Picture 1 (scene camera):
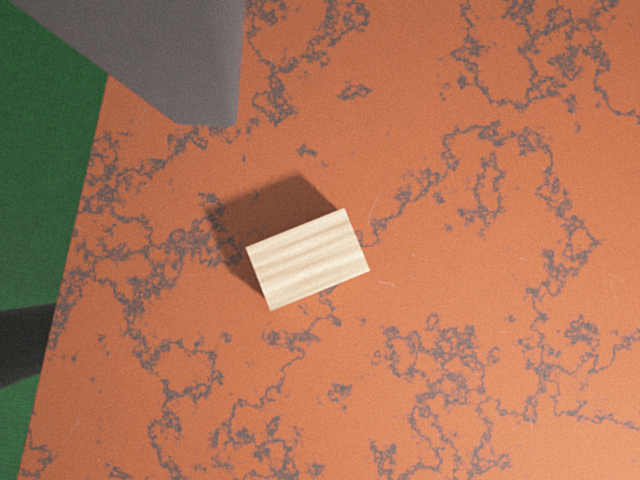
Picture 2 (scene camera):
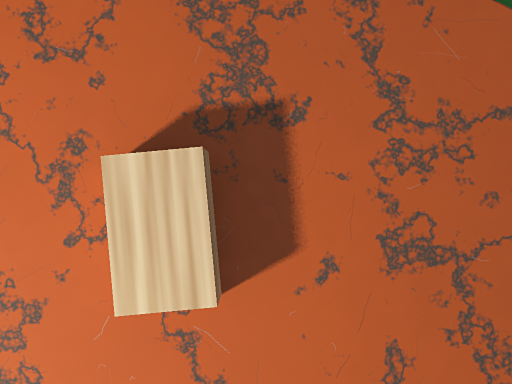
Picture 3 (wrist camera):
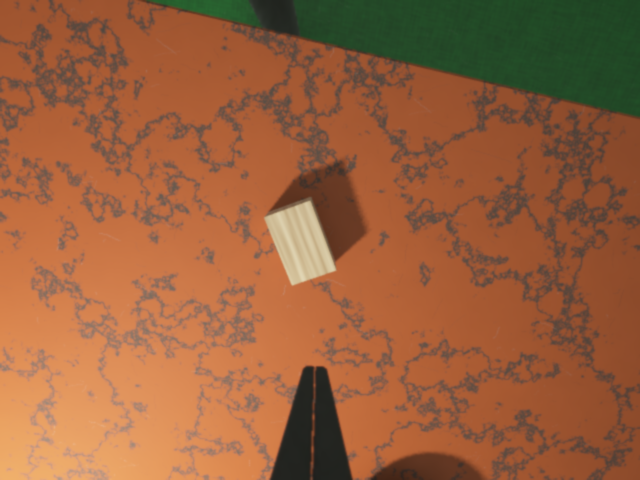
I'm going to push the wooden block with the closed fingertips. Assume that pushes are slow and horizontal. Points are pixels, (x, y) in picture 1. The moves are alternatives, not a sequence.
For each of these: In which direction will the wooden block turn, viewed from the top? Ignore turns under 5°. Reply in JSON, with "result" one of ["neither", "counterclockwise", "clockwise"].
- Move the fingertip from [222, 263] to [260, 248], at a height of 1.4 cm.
{"result": "clockwise"}
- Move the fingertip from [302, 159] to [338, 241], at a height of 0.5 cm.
{"result": "clockwise"}
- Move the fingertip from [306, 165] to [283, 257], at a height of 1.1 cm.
{"result": "counterclockwise"}
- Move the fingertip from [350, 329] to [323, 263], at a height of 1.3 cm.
{"result": "counterclockwise"}
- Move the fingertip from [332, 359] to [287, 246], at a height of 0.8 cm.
{"result": "clockwise"}
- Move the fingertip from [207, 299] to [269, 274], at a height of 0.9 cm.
{"result": "neither"}
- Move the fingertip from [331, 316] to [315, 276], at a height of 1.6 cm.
{"result": "neither"}
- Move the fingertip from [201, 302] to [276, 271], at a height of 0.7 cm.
{"result": "neither"}
